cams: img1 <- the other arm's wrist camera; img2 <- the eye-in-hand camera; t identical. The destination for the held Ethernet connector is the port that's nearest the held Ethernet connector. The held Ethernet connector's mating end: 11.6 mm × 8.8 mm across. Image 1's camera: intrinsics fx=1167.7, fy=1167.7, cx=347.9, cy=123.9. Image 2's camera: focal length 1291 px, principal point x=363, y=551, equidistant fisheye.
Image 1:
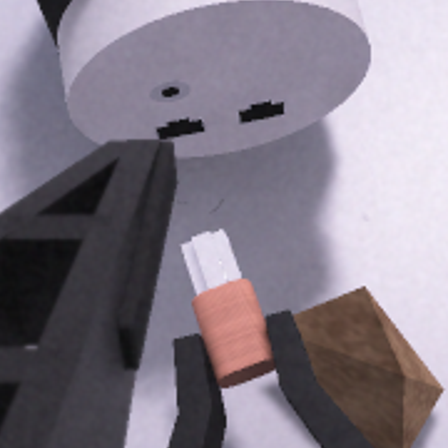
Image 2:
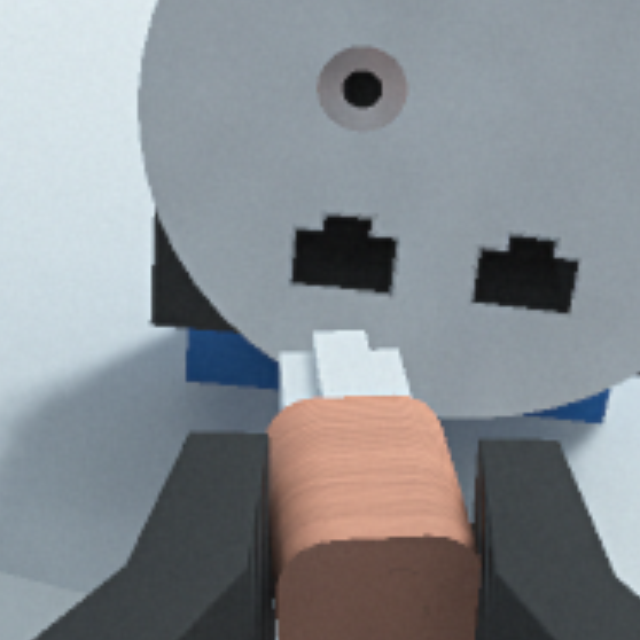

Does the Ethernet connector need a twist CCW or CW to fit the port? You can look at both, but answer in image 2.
It needs a 5.1° twist CW.

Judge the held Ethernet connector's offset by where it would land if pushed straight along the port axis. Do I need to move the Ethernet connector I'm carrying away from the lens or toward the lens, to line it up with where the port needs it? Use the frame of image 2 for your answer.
I need to move it away from the lens.

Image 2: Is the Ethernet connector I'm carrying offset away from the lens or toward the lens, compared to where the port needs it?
It's offset toward the lens.

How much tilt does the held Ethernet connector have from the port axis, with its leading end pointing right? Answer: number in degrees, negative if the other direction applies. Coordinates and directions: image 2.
-6.9

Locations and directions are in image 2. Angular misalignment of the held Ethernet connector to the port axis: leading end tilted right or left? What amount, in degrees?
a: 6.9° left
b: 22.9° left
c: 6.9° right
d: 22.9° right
a
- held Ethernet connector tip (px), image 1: x=204, y=241
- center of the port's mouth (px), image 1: x=180, y=129
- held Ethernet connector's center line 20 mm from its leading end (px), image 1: x=227, y=311
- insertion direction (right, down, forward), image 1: [-0.23, -0.87, 0.43]
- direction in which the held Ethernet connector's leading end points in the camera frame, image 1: [-0.35, -0.84, 0.41]
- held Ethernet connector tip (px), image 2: x=338, y=379
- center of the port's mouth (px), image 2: x=343, y=261
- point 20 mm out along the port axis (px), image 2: x=337, y=330
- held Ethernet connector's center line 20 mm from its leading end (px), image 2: x=358, y=488
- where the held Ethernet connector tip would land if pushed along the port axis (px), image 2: x=348, y=254
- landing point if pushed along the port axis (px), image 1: x=181, y=127
